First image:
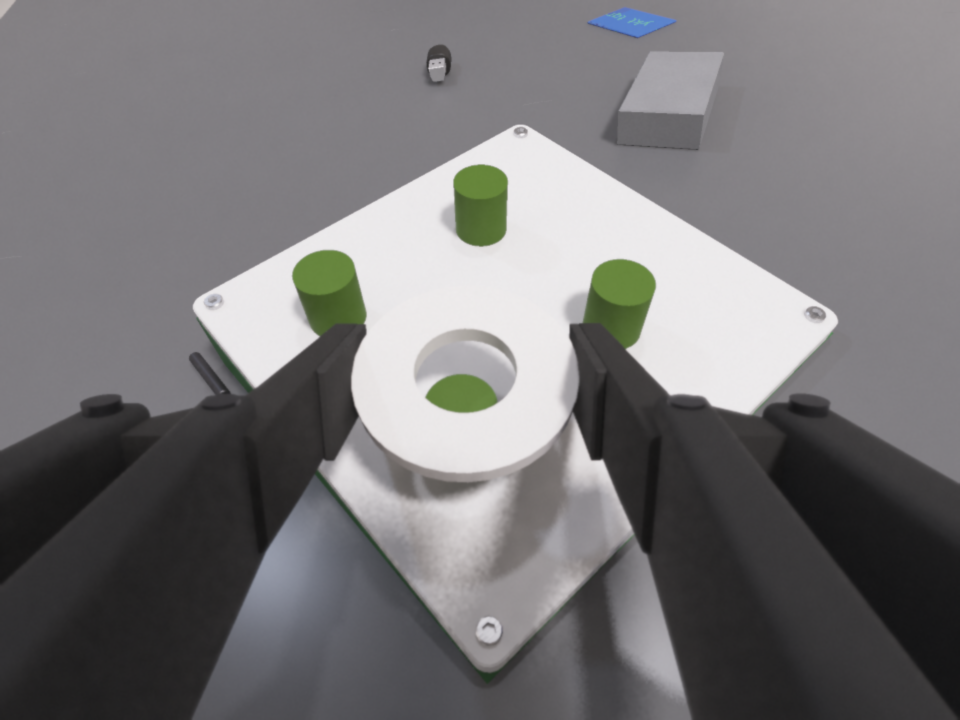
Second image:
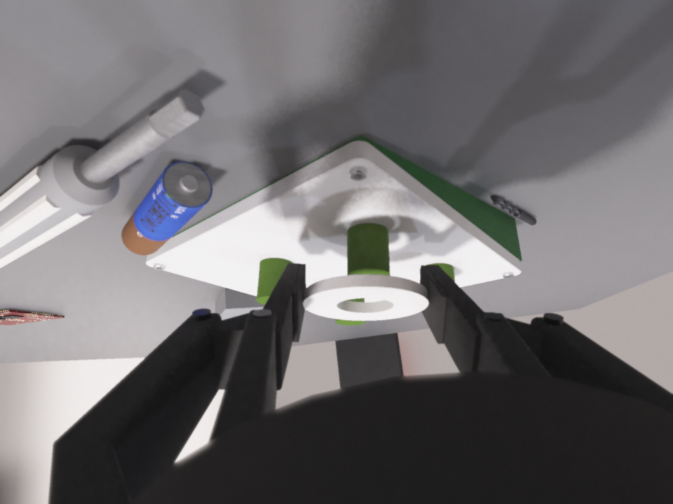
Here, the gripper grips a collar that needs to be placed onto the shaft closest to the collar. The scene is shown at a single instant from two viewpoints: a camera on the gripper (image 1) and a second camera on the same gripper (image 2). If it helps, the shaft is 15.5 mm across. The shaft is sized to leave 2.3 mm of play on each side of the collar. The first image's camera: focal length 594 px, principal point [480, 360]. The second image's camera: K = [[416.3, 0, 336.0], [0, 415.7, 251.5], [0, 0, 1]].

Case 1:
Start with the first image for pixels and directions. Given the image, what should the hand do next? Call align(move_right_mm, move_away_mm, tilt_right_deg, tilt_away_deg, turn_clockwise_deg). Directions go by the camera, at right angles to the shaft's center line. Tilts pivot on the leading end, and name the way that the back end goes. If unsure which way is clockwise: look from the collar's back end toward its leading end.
align(-1.5, -1.5, 0, 0, 0)
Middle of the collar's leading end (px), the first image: [466, 380]
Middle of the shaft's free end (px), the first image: [460, 404]
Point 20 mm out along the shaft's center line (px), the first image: [456, 346]
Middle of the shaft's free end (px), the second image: [368, 276]
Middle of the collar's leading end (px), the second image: [364, 294]
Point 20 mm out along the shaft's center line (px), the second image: [369, 331]
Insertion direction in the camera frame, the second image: [0.01, -0.92, 0.39]
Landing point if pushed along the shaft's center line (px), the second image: [364, 277]
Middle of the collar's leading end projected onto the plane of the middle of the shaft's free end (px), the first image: [467, 398]
